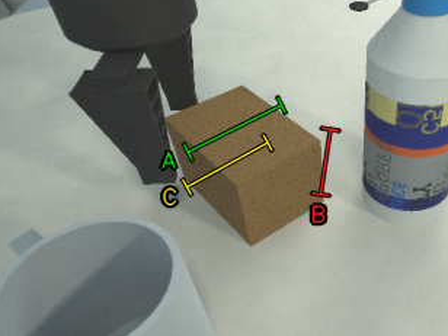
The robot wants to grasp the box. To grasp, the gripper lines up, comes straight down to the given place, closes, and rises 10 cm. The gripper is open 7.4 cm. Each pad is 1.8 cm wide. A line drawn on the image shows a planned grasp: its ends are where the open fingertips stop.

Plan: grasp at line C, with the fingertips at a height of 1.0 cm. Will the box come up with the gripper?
Yes.
